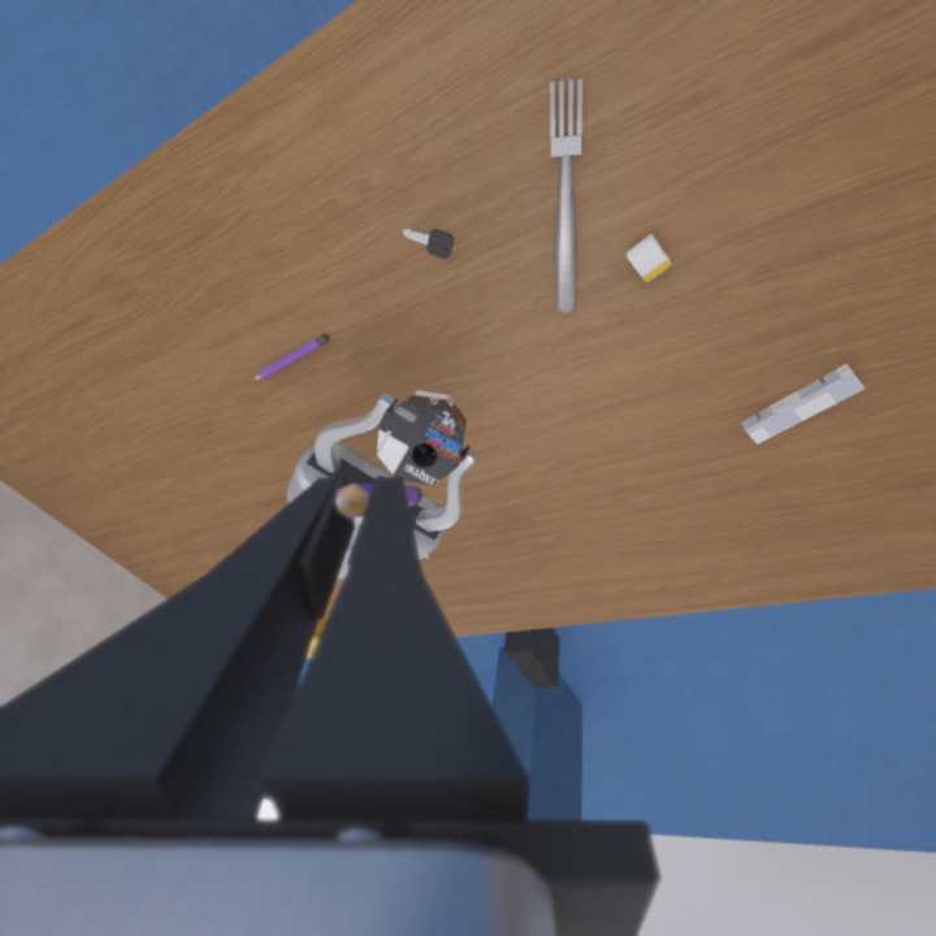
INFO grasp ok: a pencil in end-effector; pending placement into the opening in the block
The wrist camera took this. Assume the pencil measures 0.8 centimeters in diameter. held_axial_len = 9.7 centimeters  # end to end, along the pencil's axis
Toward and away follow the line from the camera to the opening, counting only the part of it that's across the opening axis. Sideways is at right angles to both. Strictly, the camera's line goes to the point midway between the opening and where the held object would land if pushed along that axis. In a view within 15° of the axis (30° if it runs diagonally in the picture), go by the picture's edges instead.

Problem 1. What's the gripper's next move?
Tilt the pencil's tail end 8° to the right and 17° away from the viewer, pivoting on its leading end. Shift the pencil 2.6 mm to the left. Then slide it straight in.
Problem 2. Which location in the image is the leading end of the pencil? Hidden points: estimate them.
(412, 495)
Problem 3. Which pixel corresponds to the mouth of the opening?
(424, 455)
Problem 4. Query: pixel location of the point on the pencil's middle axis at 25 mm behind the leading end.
(401, 496)
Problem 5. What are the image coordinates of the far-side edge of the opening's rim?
(419, 466)
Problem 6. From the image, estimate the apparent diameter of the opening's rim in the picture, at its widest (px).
25 px
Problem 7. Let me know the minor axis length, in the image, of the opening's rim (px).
24 px
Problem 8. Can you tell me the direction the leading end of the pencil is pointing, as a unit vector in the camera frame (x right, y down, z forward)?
[0.02, 0.05, 1.00]
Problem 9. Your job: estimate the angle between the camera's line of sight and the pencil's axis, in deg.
9°
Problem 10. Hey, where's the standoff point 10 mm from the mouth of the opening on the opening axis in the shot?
(421, 460)
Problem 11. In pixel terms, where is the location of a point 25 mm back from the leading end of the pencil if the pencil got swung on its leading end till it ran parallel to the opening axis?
(402, 519)
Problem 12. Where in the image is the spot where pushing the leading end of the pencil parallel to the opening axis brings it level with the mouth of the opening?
(428, 458)
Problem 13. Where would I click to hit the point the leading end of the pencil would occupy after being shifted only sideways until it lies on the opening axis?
(407, 491)
